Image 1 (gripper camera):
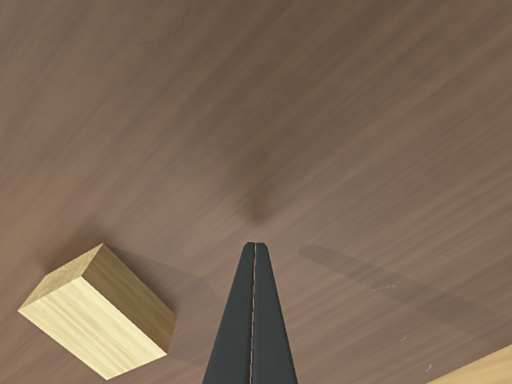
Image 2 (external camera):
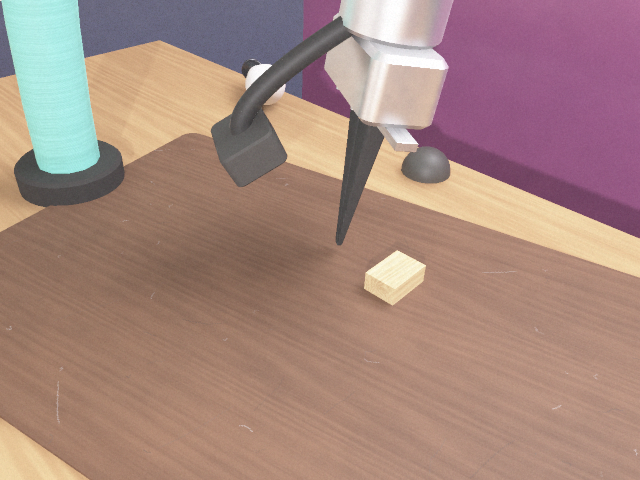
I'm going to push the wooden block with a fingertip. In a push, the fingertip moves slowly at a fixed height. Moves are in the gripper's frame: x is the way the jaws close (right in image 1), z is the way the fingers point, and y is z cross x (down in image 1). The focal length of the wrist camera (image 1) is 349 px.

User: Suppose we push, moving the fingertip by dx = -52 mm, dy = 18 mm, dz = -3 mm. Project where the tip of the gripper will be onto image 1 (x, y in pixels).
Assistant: (83, 288)

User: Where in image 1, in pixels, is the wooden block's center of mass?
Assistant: (105, 314)

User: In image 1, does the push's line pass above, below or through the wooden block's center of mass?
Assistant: Above it

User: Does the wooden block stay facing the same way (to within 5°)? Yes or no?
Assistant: No

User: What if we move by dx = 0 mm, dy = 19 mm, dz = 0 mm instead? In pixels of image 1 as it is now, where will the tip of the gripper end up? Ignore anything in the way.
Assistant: (255, 289)

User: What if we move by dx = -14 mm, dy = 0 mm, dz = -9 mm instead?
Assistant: (201, 270)

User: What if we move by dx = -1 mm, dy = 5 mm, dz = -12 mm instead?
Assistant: (248, 294)
